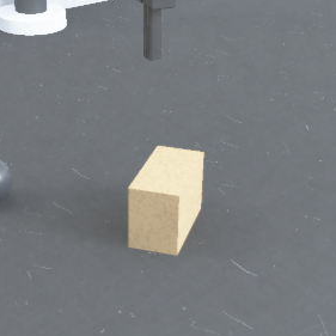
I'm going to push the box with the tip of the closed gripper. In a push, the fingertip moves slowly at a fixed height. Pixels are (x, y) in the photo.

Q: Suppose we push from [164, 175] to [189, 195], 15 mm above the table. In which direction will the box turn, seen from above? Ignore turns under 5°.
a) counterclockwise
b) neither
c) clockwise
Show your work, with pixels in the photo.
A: In the photo, it goes mostly right.
The center of mass is at [167, 198]. Projected to the push's height, it's at [166, 209].
The push's line passes above the center of mass.
Pushing right, above the center of mass, turns it clockwise.
Answer: c
